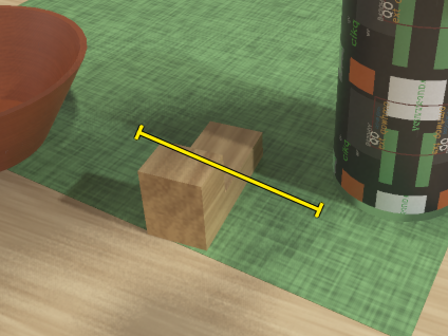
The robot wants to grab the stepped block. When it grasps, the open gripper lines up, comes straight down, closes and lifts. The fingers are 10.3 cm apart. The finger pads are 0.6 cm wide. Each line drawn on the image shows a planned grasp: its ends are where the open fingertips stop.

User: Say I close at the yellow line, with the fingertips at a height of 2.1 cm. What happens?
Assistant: The fingers miss it, and close on air.
